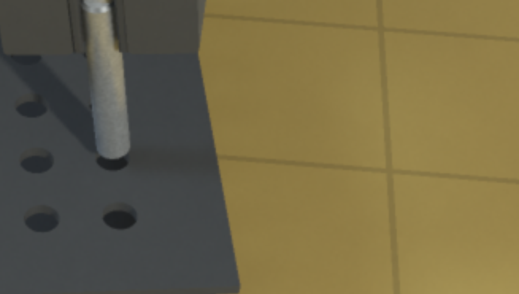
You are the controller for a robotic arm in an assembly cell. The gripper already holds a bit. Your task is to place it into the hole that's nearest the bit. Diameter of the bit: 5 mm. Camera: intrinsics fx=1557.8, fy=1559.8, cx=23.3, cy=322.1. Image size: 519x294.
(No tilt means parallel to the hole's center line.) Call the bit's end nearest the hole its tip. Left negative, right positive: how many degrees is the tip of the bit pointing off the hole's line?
8°
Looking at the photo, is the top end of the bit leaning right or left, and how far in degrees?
Left, 8°
